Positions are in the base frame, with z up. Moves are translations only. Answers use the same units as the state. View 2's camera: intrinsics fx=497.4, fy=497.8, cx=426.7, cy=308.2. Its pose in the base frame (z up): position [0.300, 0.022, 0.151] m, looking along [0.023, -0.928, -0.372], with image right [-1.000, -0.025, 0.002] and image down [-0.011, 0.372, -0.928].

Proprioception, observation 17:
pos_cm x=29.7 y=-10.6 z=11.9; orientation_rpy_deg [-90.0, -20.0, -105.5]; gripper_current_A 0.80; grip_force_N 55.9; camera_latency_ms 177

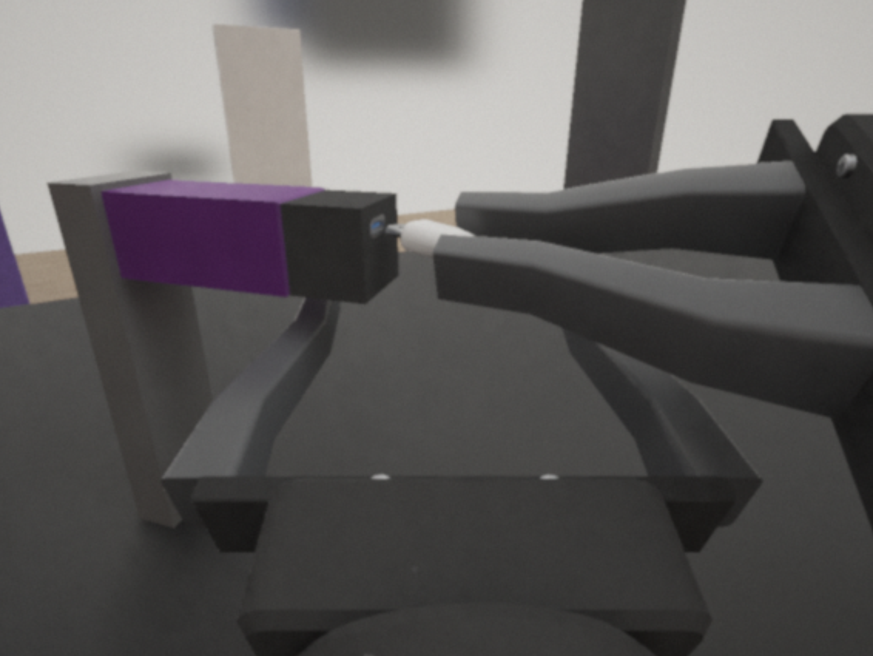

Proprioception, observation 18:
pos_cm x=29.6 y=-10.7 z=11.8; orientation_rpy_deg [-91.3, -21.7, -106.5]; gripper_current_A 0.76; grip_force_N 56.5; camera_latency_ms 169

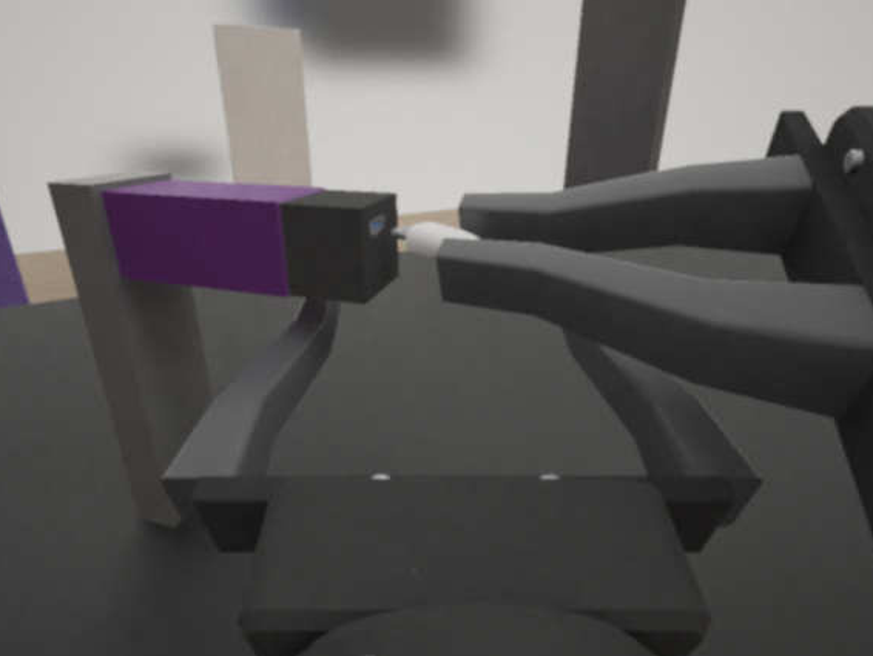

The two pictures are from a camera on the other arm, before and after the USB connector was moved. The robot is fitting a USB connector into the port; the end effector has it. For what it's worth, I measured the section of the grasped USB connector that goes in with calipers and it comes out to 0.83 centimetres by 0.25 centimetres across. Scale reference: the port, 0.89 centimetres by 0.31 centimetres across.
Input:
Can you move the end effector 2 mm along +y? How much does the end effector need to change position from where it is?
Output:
x=0.0 y=0.2 z=0.0
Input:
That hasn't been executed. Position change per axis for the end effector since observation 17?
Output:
x=-0.1 y=-0.1 z=-0.1
